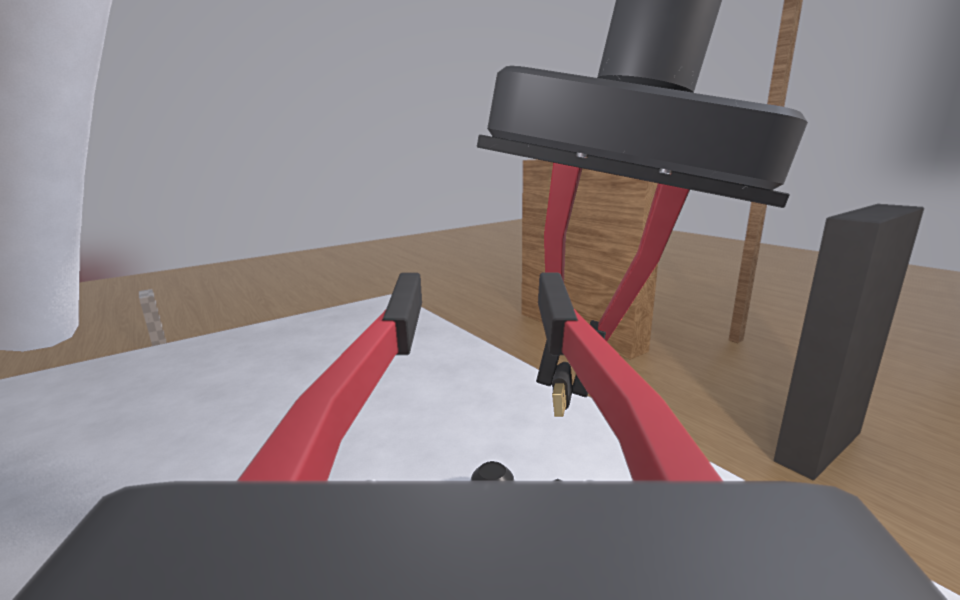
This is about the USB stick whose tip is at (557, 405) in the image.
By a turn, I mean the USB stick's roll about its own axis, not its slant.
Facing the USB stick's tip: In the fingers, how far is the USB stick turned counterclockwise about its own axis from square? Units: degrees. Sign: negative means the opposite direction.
19
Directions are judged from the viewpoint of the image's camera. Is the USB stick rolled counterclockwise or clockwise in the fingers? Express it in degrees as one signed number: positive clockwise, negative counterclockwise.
-19
